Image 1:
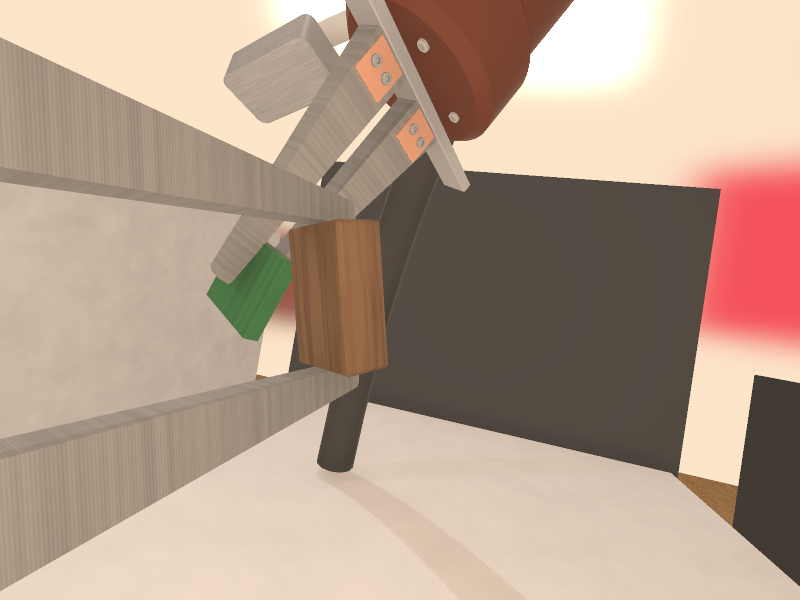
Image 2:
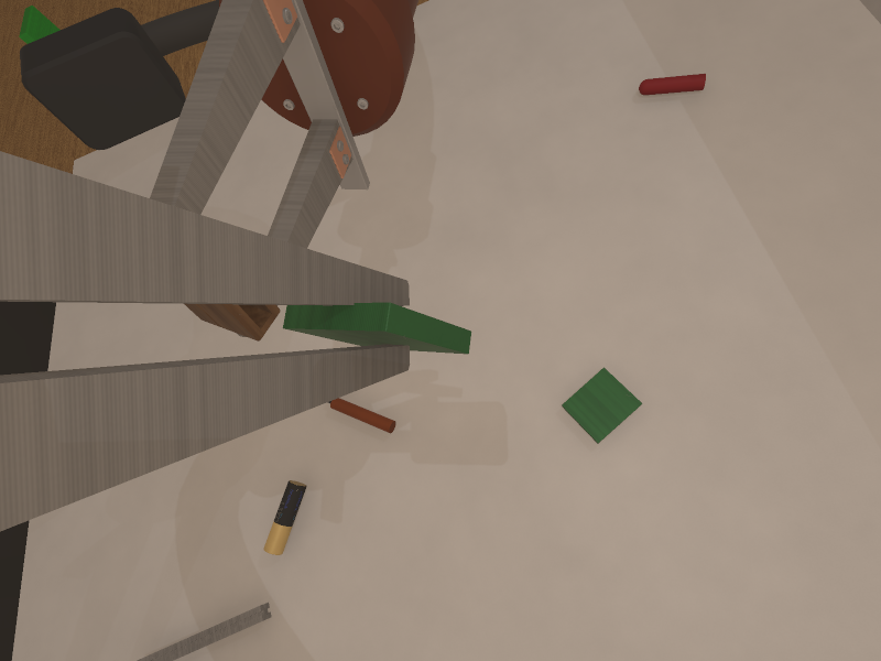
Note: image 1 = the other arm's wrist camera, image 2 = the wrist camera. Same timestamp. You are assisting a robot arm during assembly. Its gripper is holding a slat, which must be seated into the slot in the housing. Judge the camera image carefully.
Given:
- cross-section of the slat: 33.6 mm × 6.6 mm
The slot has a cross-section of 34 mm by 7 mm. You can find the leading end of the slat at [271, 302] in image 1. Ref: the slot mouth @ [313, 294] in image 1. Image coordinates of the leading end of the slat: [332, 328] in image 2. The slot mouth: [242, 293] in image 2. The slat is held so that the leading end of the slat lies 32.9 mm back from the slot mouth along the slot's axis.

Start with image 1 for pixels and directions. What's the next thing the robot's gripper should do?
Swing the slat's rear end 23 degrees toward the bottom of the picture and 7 degrees to the far side, pivoting on its leading end. Roll it 24 degrees clockwise, as seen from its rear end. Shift the slat 0.004 m toward the top of the picture and 0.001 m to the near side. Then push it straight in.
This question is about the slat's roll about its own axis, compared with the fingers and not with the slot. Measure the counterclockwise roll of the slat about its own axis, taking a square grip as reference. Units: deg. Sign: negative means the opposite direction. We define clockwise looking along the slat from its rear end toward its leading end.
-13
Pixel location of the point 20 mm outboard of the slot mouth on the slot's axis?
[285, 293]
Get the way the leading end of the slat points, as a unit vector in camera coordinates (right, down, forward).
[0.65, 0.43, -0.62]
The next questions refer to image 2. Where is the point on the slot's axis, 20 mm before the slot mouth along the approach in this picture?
[293, 310]
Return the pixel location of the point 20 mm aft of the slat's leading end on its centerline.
[379, 329]
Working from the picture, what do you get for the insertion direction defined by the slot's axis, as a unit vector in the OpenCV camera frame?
[-0.91, -0.29, 0.30]
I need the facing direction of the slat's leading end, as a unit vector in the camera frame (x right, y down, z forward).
[-0.79, -0.02, 0.61]
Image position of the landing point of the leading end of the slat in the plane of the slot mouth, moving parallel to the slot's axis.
[247, 299]
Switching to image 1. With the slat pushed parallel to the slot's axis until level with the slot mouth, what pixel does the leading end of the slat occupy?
[314, 306]
